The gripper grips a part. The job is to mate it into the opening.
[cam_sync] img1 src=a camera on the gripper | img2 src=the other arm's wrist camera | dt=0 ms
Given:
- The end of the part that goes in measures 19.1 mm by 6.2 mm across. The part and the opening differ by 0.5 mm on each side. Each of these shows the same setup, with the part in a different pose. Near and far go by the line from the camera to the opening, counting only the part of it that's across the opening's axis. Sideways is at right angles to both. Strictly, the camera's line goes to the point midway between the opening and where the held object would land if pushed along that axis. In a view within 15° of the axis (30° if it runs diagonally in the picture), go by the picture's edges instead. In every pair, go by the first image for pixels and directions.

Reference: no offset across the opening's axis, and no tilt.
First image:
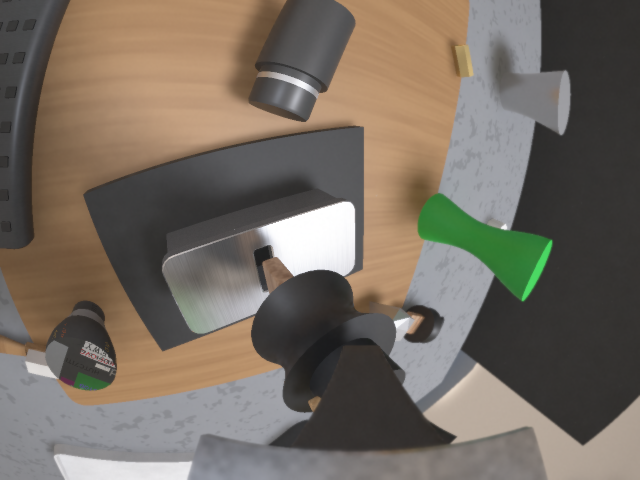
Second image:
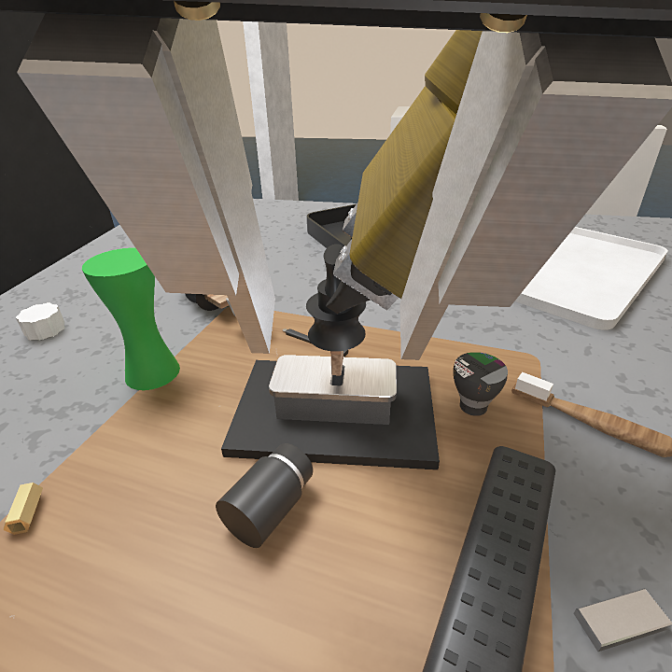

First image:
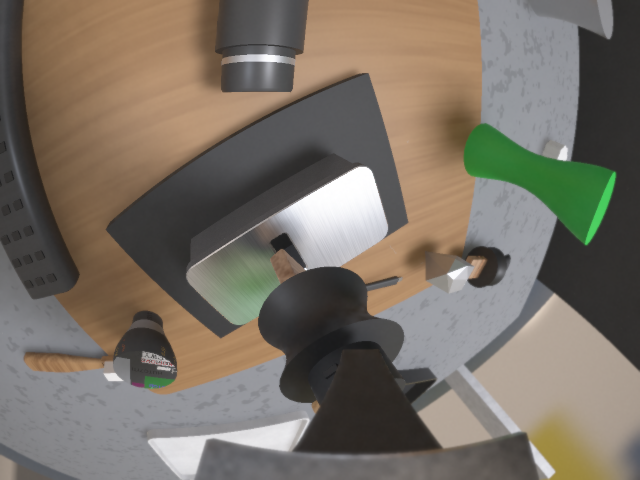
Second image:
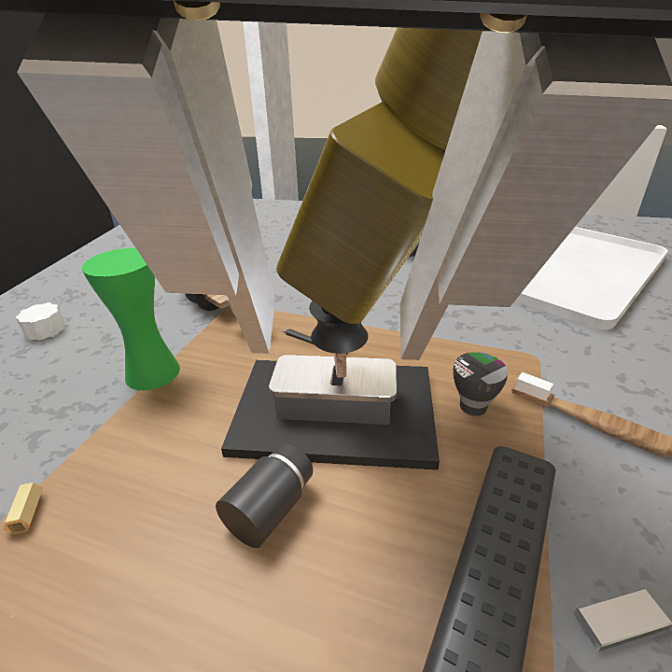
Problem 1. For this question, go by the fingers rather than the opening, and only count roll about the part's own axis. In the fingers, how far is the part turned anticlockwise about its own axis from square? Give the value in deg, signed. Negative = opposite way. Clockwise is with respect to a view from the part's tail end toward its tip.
31

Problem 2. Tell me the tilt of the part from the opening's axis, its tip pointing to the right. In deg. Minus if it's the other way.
0

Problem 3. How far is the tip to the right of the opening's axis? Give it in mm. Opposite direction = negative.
-1.5

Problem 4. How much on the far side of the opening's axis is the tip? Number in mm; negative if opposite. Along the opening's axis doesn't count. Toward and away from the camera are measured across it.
1.2

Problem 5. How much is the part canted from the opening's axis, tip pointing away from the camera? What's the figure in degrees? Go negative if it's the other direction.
0

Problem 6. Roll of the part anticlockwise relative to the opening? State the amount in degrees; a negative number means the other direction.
11

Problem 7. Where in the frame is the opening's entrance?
(289, 256)

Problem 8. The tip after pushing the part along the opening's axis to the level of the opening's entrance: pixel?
(287, 260)

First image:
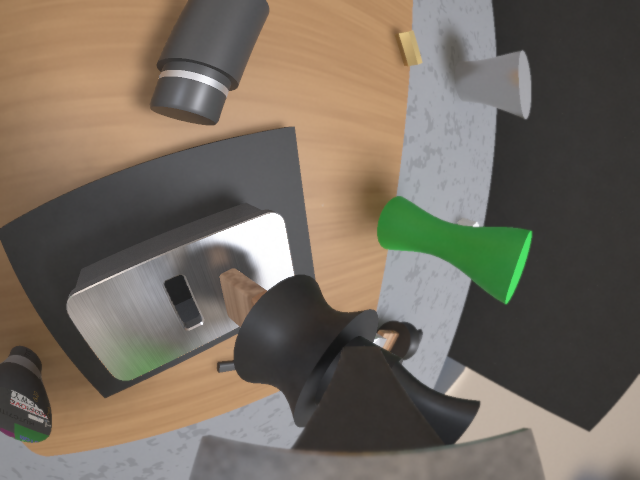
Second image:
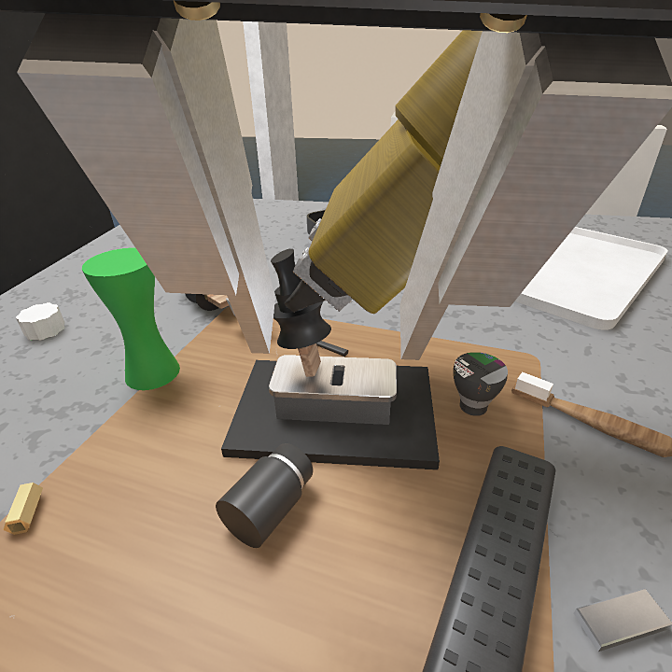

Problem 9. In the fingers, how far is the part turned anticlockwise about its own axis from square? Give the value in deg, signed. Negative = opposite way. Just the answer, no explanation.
-6

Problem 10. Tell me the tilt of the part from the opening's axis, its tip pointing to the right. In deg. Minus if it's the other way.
-11

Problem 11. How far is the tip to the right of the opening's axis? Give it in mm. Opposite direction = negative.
15.5

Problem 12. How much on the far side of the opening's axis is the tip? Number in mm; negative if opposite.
4.7

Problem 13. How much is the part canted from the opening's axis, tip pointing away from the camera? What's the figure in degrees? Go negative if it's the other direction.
-10

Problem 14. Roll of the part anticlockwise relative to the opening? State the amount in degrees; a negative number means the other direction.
-5

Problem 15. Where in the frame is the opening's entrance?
(184, 304)

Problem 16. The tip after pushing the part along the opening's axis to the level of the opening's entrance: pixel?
(228, 290)

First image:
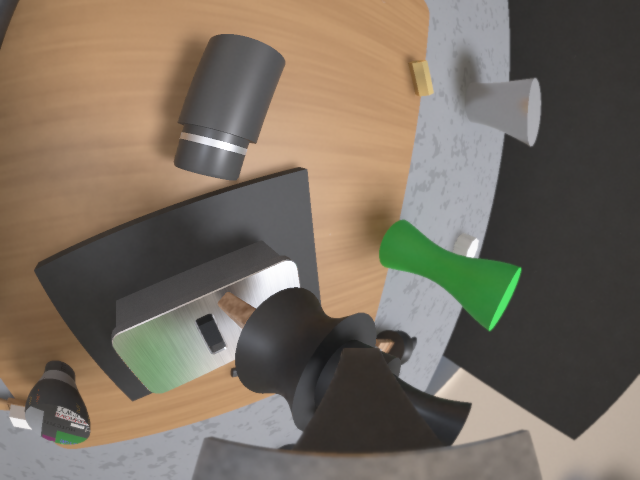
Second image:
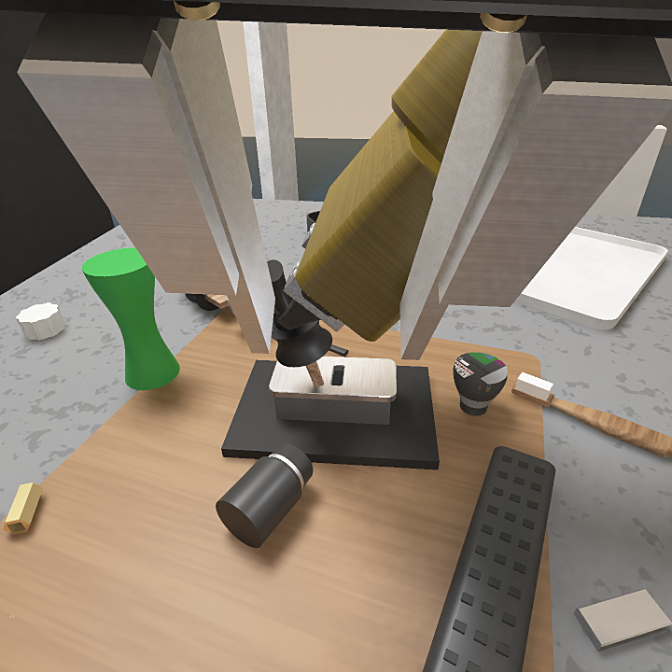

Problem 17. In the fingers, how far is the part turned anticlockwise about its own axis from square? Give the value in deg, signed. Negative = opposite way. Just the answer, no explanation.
18

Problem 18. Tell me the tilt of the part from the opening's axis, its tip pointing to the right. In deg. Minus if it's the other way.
-15

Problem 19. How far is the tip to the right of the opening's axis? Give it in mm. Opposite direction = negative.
12.5

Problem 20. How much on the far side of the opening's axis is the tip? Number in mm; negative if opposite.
-10.7

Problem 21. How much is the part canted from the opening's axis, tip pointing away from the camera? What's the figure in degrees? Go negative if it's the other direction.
3

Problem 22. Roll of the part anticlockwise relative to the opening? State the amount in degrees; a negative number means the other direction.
18

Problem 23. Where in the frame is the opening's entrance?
(211, 335)

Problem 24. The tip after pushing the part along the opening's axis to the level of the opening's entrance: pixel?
(229, 301)

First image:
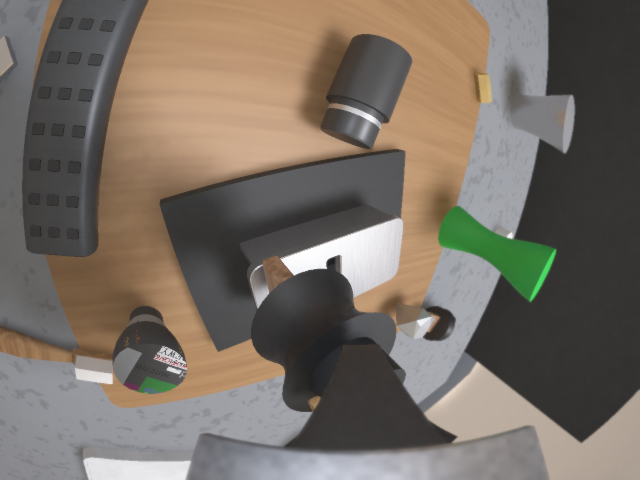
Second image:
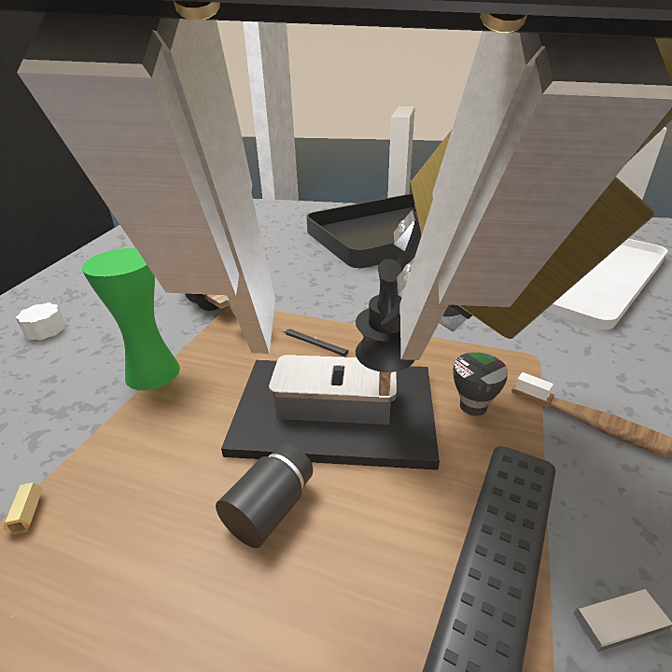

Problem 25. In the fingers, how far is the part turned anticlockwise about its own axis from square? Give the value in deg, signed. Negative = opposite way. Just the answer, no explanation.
0

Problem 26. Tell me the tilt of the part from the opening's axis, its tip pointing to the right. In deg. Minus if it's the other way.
0

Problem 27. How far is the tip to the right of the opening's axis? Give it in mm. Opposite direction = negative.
-18.8

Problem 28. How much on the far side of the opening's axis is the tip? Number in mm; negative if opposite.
-27.3

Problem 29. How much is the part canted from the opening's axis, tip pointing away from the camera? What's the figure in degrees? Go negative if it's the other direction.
0

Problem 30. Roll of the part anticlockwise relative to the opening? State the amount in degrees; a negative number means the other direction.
1

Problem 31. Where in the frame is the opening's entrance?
(334, 275)

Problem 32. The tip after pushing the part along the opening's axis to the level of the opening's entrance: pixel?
(268, 271)

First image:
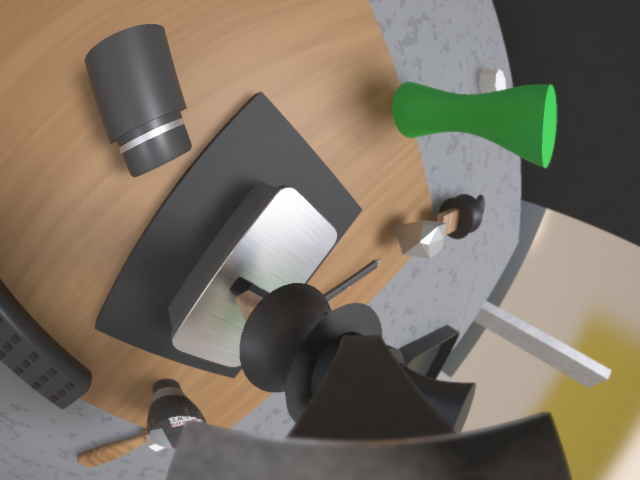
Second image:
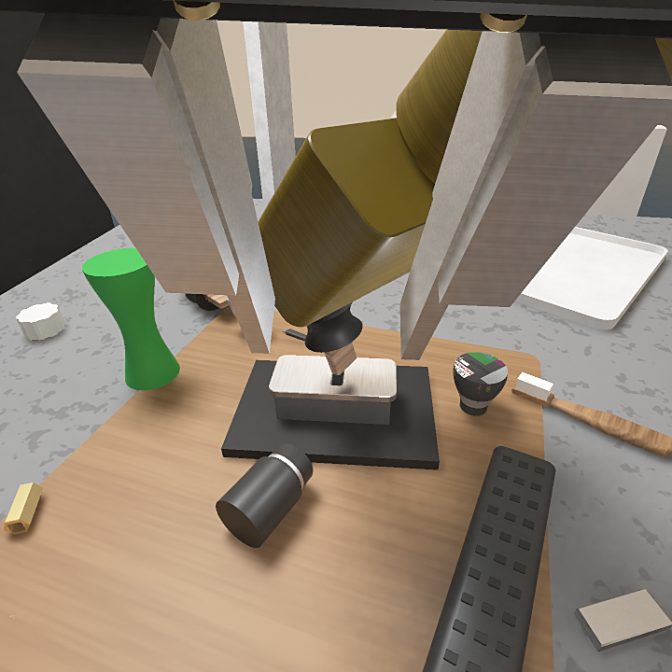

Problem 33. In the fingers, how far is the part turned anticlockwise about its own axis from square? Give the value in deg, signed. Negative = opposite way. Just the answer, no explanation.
-2

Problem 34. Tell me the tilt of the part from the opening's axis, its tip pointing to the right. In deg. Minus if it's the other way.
-13

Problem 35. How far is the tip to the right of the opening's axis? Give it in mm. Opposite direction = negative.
-5.5

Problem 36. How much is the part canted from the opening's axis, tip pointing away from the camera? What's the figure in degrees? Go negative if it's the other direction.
7

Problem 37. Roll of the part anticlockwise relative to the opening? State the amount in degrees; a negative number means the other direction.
-37

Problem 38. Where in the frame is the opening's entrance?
(252, 293)

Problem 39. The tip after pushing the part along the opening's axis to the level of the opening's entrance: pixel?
(240, 300)
